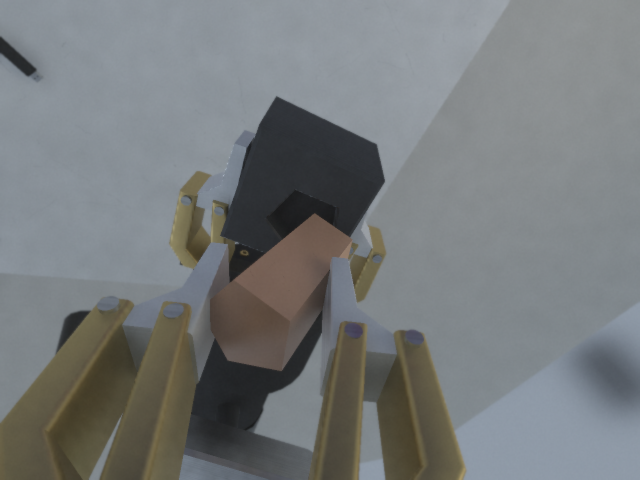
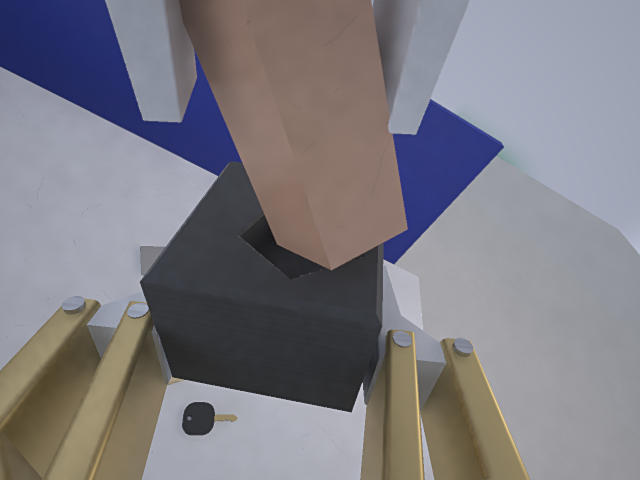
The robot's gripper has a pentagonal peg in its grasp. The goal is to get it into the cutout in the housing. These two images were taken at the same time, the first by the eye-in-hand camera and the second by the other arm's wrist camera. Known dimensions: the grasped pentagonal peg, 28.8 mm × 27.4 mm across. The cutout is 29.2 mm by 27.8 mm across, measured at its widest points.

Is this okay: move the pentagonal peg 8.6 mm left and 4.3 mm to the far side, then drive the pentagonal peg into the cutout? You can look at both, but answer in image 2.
No. Tilt the pentagonal peg's rear end 22° right and 4° to the near side, pivoting on its tip. Then make that move, and slide it straight in.
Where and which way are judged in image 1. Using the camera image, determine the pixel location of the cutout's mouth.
(304, 224)
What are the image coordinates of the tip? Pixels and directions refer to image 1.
(319, 249)
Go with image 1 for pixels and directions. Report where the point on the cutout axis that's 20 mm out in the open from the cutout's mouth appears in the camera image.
(299, 254)
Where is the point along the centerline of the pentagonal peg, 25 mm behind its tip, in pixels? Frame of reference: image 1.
(292, 278)
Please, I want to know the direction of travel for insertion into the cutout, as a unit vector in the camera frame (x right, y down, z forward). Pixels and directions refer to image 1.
[0.05, -0.58, 0.81]
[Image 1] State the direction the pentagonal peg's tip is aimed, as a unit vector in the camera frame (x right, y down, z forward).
[0.37, -0.38, 0.85]
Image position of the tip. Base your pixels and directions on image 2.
(341, 224)
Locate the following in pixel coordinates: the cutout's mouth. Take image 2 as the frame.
(303, 232)
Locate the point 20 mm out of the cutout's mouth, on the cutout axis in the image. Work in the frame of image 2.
(310, 158)
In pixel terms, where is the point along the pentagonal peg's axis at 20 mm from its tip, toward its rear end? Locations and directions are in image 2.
(317, 140)
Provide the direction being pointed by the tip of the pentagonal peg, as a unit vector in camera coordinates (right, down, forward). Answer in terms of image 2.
[0.27, 0.79, 0.55]
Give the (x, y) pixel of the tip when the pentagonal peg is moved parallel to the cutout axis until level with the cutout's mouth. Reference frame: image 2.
(337, 248)
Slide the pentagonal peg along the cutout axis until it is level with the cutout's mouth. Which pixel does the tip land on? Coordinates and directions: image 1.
(320, 238)
